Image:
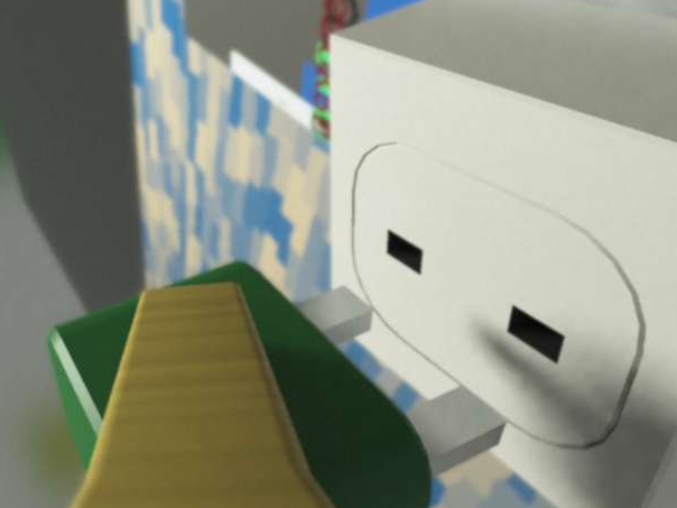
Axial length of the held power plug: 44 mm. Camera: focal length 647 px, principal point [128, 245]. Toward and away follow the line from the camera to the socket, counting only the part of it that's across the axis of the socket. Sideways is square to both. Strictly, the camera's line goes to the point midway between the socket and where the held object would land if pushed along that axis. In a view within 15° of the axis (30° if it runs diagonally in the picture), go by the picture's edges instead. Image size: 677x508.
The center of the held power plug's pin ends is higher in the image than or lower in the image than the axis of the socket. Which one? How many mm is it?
Lower, 4.5 mm
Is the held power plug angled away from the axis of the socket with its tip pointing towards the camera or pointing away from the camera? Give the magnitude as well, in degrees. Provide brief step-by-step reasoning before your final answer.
Tip at [415, 354]
10 mm back along its center line: [352, 382]
If it were straight, that would be at [354, 387]
The difference has a component of 1.2 px towards the camera
At about 3.52 px/mm, that's 1.2 / 3.52 = 0.3 mm
Its rear end leans asin(0.3 / 10) = 2° that way, so its tip points away from the camera
Final answer: Away, 2°
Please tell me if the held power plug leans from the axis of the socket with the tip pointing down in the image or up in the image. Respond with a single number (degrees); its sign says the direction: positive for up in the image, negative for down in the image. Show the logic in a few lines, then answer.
Tip at [415, 354]
10 mm back along its center line: [352, 382]
If it were straight, that would be at [354, 387]
The difference has a component of 5.6 px up in the image
At about 8.34 px/mm, that's 5.6 / 8.34 = 0.7 mm
Its rear end leans asin(0.7 / 10) = 4° that way, so its tip points down in the image
Final answer: -4
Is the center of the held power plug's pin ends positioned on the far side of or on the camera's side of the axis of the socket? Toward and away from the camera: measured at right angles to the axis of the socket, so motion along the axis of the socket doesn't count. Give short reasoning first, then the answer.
Tip at [415, 354], socket at [463, 288]
Gap along the axis ≈ 12.5 mm
Pushed straight in, it lands at [487, 315]
Its miss has a component of 4.5 px towards the camera
Scale that way ≈ 4.76 px/mm
Offset = 4.5 / 4.76 = 0.9 mm
Final answer: Camera's side
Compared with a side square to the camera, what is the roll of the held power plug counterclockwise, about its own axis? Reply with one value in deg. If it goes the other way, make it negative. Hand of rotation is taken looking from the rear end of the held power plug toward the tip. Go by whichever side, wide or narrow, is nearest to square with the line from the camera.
35
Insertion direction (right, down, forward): [0.89, -0.38, 0.25]
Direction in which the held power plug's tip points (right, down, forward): [0.92, -0.31, 0.26]
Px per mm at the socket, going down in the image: 7.5
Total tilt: 4°
